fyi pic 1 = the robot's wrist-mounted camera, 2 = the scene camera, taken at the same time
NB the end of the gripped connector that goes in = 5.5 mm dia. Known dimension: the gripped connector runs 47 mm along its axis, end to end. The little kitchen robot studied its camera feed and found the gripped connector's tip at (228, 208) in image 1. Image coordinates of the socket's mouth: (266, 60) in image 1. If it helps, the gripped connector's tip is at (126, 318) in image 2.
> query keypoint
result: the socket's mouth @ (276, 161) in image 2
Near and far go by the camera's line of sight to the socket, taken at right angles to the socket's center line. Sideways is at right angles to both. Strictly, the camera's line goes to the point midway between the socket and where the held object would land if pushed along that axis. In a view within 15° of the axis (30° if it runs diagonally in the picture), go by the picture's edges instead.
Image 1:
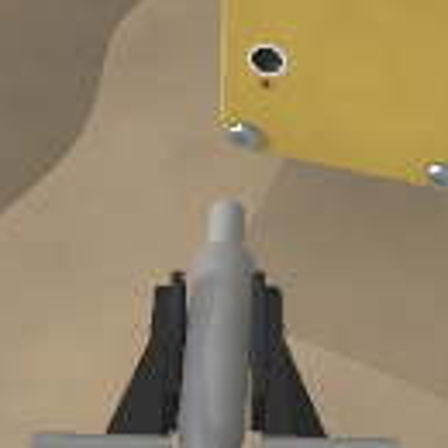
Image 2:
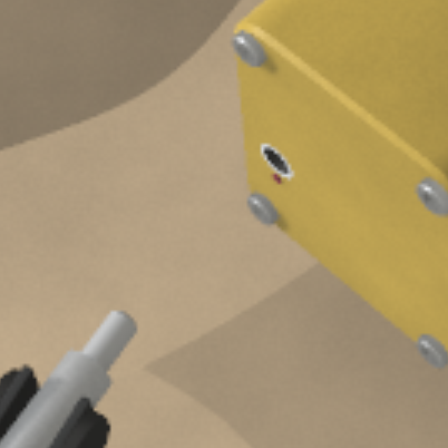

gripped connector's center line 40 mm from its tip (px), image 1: (211, 430)
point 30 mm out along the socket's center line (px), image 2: (155, 271)
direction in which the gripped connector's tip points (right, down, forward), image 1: [0.05, -0.83, 0.55]
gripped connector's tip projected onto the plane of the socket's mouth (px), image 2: (287, 169)
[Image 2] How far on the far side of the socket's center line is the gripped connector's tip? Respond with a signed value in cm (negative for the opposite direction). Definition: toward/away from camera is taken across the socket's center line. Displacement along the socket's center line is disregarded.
-0.1
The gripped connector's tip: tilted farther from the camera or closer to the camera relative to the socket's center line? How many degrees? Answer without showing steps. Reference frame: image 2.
farther, 5°
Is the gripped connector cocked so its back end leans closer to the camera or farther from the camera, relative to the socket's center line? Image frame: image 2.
closer
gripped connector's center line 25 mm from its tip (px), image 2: (40, 434)
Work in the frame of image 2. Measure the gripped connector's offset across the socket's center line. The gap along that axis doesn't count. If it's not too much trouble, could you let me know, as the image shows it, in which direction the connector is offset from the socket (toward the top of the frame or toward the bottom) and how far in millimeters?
Toward the bottom of the frame, 2 mm
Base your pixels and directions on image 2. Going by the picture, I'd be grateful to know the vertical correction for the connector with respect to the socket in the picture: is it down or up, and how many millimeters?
Up, 2 mm
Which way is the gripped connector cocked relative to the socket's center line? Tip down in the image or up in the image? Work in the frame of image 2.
up
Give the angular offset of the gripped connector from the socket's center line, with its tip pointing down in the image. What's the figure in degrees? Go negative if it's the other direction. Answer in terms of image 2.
-10
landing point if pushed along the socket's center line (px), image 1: (280, 62)
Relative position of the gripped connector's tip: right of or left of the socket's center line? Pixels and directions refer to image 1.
right
